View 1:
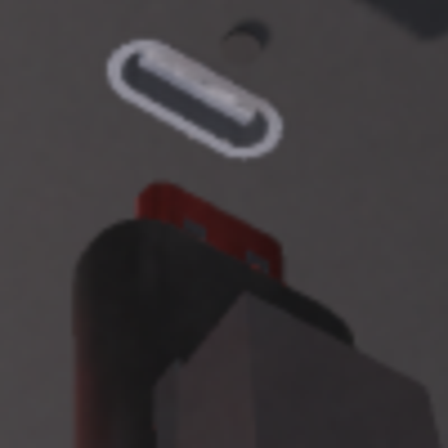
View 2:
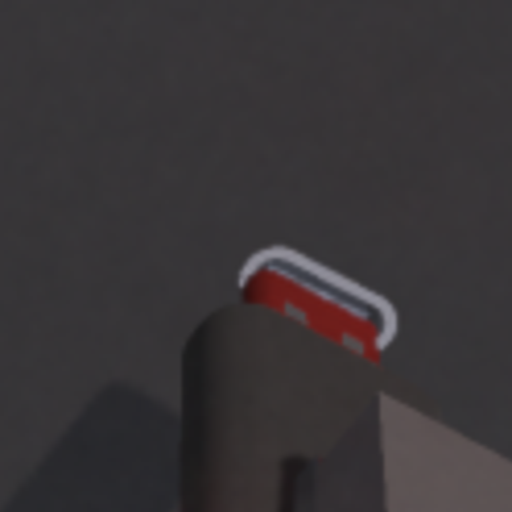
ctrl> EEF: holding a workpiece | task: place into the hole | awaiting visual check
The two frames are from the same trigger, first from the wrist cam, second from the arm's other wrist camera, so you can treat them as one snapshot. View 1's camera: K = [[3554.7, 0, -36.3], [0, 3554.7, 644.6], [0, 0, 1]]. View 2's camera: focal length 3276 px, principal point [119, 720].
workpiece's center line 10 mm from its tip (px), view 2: [314, 419]
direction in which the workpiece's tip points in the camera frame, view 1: [0.02, -0.66, 0.75]
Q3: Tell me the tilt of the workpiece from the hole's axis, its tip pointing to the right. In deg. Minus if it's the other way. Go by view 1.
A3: -5
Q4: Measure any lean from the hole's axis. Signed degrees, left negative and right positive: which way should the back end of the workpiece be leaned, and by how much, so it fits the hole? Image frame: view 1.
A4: -5°
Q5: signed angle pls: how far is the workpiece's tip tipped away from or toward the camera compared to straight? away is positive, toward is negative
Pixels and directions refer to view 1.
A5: +5°
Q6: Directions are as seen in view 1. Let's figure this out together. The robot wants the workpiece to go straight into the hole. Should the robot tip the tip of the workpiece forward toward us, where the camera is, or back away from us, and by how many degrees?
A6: Forward toward us, 5 degrees.
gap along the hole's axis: 6.3 mm
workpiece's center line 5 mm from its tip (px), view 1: [213, 282]
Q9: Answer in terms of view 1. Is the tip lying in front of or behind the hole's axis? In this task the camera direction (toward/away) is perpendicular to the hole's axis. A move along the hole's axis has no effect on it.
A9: behind
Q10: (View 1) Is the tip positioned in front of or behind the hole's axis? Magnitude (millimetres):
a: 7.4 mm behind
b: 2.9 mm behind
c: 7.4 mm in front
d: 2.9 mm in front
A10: b
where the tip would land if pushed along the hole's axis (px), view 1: [218, 147]
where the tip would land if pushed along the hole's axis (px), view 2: [296, 255]
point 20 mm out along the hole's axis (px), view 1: [165, 360]
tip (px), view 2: [310, 310]
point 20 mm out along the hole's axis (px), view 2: [365, 491]
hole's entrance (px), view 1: [194, 99]
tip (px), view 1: [210, 225]
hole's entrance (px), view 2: [318, 302]
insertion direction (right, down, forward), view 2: [-0.07, -0.58, 0.81]
